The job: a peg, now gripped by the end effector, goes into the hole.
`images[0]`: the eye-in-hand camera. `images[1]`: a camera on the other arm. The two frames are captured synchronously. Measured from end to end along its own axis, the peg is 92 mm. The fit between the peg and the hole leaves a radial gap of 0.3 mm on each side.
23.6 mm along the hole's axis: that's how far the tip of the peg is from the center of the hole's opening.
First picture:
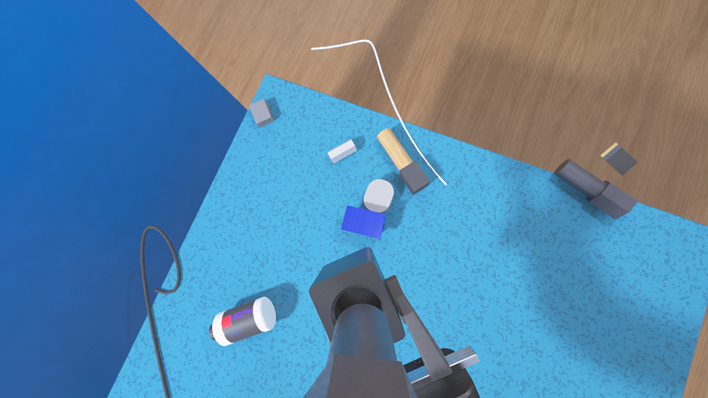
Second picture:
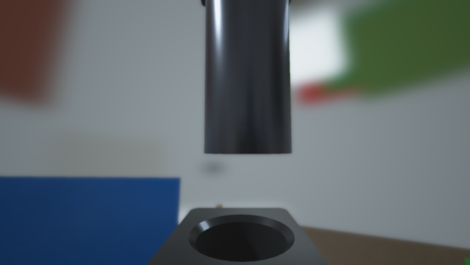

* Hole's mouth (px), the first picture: (358, 313)
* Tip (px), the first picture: (362, 331)
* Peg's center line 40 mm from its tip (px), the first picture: (362, 383)
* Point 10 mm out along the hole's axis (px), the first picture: (358, 320)
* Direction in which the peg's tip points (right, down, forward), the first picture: [0.01, 0.01, 1.00]
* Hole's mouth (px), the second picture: (241, 231)
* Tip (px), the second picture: (247, 153)
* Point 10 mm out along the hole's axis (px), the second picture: (241, 197)
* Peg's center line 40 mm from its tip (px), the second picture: (246, 27)
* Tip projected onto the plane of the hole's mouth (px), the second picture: (247, 232)
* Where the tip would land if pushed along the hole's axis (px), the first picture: (362, 312)
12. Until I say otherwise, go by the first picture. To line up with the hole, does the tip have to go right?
No
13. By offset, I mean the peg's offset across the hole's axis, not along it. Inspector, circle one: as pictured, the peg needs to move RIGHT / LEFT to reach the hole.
Left
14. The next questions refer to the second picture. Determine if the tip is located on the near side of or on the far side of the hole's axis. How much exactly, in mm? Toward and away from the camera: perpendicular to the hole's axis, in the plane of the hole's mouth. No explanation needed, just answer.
Near side, 1 mm
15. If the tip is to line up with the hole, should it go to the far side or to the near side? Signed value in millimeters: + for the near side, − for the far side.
-1
